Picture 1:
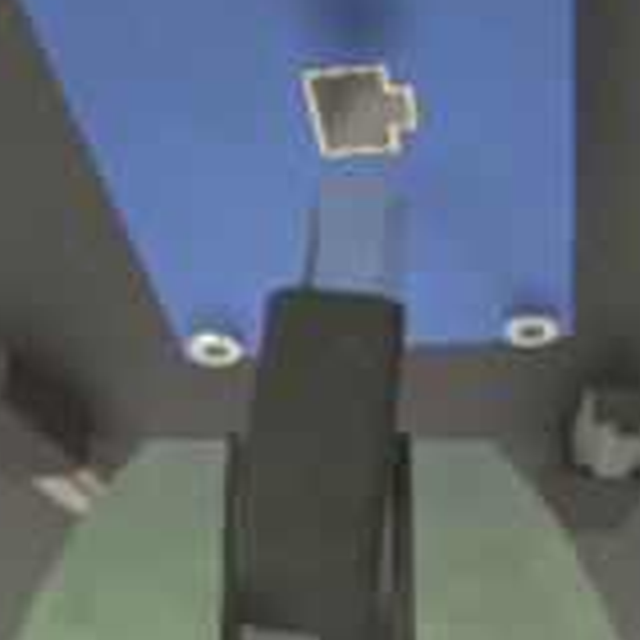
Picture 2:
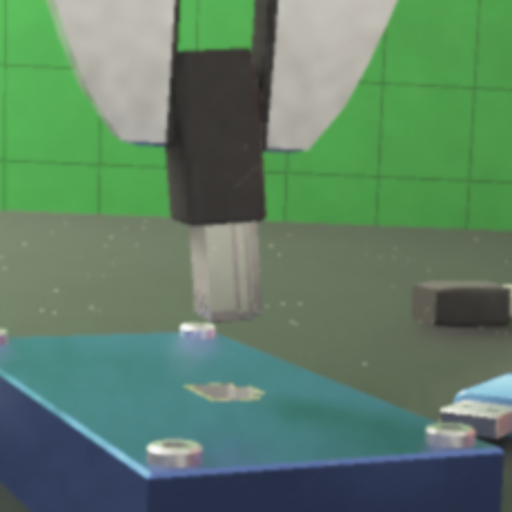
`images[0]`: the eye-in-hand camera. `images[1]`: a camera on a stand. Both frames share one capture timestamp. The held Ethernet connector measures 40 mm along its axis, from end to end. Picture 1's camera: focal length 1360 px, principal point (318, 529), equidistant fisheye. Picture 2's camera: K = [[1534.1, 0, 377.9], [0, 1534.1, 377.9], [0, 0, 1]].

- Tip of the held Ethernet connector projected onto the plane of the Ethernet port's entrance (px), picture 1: (352, 113)
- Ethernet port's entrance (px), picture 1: (352, 111)
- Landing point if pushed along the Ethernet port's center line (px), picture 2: (222, 392)
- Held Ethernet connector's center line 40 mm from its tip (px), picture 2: (206, 53)
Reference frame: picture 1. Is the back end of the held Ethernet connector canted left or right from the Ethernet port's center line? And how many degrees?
Left, 6°
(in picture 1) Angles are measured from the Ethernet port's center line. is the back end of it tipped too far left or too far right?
left
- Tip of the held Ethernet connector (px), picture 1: (352, 208)
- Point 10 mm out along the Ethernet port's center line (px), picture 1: (352, 190)
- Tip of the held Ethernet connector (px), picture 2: (224, 316)
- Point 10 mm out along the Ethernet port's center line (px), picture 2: (223, 329)
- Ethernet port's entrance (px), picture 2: (221, 392)
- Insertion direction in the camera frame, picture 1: [0.01, -0.92, 0.39]
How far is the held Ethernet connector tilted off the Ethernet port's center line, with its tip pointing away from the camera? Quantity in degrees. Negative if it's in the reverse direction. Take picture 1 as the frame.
+1
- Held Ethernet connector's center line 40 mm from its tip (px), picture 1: (304, 599)
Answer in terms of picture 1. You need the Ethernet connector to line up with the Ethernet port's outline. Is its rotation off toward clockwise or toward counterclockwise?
It's off toward clockwise.
